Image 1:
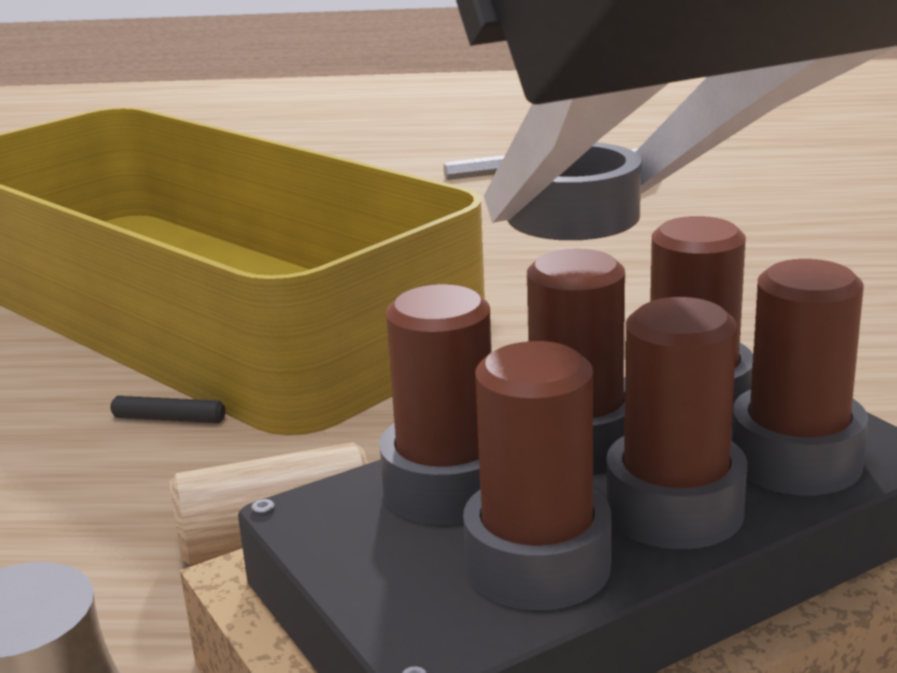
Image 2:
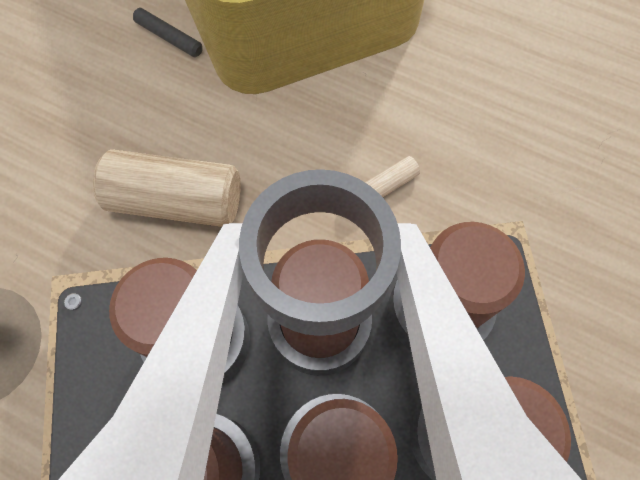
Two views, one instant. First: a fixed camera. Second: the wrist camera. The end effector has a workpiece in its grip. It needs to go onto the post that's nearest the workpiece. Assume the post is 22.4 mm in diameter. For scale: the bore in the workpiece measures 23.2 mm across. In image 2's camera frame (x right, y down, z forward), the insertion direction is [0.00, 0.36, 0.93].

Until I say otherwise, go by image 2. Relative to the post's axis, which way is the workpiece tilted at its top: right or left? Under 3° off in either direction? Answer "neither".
neither

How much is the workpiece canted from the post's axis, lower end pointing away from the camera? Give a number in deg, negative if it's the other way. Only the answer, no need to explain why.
0

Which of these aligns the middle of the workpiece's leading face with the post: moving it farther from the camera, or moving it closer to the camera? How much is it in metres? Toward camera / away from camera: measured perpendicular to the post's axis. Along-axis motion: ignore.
0.001 m closer

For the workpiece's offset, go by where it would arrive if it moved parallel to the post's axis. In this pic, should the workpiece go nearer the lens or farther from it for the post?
Nearer
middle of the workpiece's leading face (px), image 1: x=573, y=217
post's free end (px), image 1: x=575, y=262
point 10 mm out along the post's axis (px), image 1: x=575, y=221
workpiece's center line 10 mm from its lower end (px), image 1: x=572, y=174
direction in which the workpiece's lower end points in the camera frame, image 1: [0.05, 0.91, 0.42]
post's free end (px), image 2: x=320, y=282
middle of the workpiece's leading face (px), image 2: x=320, y=264
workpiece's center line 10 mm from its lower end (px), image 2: x=320, y=247
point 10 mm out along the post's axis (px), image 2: x=320, y=269
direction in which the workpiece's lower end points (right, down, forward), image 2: [0.00, 0.35, 0.94]
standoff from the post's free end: 0.011 m
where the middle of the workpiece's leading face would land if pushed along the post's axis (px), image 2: x=319, y=278
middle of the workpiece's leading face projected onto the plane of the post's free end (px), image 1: x=573, y=261
